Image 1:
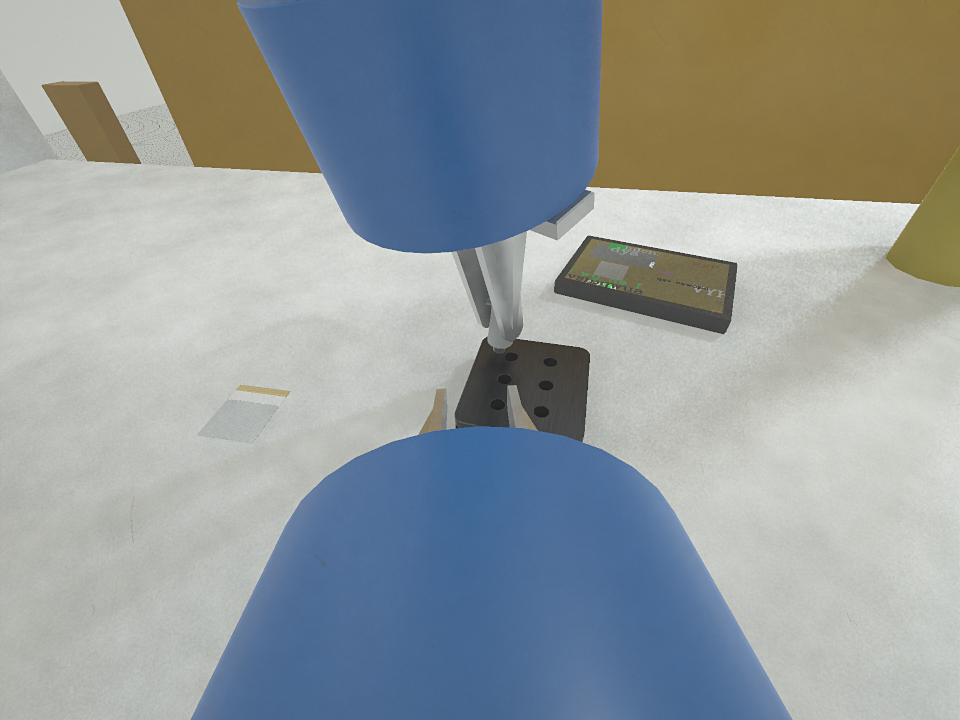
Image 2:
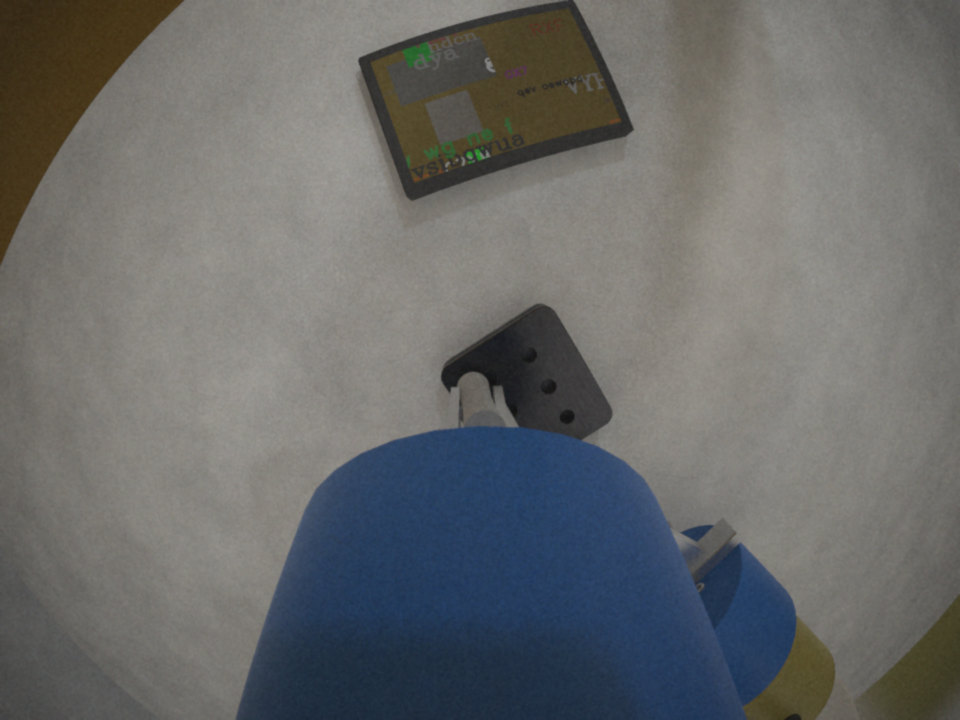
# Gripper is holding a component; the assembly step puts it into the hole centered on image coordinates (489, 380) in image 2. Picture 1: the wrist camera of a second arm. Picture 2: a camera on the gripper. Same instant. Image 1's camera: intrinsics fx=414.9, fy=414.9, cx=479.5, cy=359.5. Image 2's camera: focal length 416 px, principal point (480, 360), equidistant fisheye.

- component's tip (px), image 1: (499, 350)
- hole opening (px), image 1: (511, 356)
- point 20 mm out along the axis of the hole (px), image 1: (512, 323)
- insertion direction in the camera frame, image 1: [0.02, 0.75, 0.66]
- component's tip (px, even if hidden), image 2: (471, 383)
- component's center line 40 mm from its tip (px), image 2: (481, 416)
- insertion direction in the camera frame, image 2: [-0.02, -0.23, 0.97]
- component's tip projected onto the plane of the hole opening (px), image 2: (471, 382)
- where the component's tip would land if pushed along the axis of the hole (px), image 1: (499, 350)
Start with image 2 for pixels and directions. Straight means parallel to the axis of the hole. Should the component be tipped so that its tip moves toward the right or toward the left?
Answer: Its tip should move toward the right.
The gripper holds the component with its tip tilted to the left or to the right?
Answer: The tip is tilted to the left.
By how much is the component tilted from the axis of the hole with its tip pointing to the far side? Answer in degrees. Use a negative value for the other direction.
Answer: 0
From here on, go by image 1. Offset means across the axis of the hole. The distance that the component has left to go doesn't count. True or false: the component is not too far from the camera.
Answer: False
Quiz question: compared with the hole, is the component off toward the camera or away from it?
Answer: Away from it
